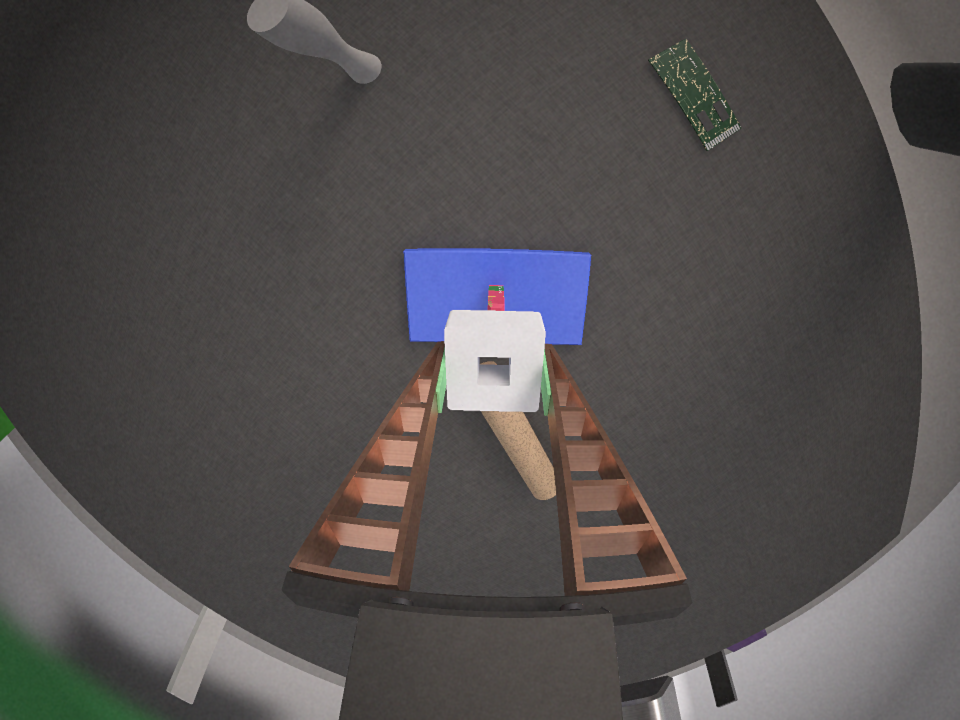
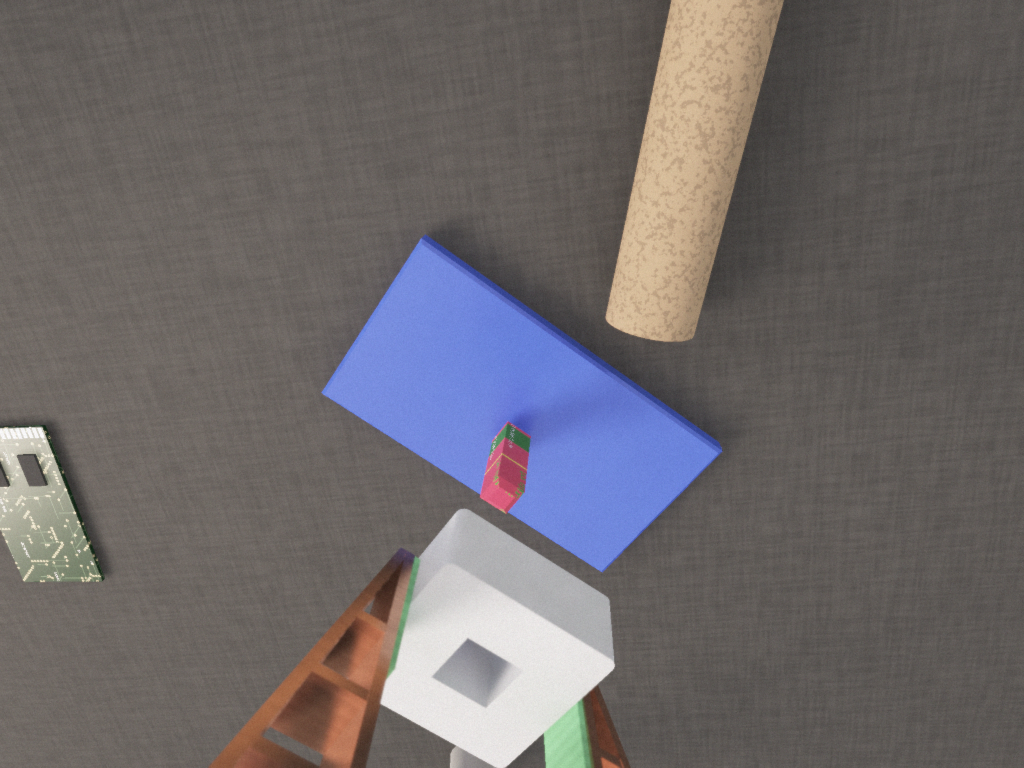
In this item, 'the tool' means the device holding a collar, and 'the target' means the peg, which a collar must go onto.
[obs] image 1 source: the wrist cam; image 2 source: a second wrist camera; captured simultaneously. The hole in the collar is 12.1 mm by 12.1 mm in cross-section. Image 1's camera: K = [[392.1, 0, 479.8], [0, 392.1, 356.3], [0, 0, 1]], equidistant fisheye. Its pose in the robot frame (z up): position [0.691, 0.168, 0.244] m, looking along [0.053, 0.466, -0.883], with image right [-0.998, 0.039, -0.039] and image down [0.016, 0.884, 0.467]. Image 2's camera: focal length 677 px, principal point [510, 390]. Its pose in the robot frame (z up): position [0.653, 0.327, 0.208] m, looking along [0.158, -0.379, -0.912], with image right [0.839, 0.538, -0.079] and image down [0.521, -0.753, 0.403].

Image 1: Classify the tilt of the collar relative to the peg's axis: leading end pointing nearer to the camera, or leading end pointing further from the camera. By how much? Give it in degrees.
0°

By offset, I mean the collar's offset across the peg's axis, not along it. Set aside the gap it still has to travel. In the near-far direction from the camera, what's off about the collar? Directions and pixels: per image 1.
It's too far from the camera.

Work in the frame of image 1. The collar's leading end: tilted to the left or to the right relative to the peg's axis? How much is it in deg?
0°

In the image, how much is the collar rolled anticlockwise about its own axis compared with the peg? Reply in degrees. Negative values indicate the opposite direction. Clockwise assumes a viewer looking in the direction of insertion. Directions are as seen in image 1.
0
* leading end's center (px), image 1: [494, 351]
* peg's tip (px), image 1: [496, 312]
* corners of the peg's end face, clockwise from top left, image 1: [491, 308], [501, 308], [500, 317], [490, 317]
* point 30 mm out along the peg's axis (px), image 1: [495, 338]
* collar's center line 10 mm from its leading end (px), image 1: [494, 363]
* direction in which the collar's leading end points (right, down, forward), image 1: [0.04, -0.46, 0.89]
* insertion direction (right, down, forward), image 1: [0.04, -0.47, 0.88]
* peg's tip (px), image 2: [501, 498]
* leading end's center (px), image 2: [487, 609]
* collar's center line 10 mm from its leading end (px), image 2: [481, 647]
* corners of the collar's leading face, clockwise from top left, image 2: [462, 504], [613, 599], [508, 700], [367, 619]
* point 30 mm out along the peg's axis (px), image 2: [489, 574]
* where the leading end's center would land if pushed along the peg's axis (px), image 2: [504, 497]
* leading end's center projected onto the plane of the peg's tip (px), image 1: [495, 314]
